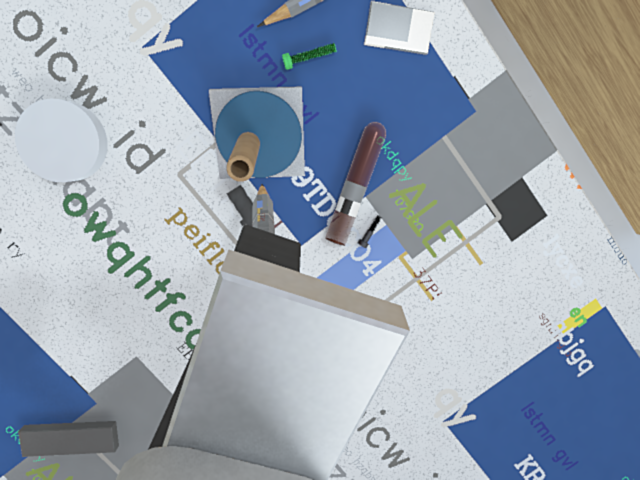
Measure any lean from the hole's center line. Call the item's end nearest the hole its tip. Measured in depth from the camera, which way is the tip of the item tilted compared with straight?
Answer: Toward the camera
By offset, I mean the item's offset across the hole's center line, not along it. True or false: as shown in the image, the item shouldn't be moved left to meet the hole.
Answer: False
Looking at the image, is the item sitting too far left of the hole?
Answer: No
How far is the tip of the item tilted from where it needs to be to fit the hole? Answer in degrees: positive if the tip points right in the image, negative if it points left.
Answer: -5°
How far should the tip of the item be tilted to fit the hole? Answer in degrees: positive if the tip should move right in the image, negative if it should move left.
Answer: +5°
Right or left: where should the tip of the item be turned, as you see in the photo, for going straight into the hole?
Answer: right
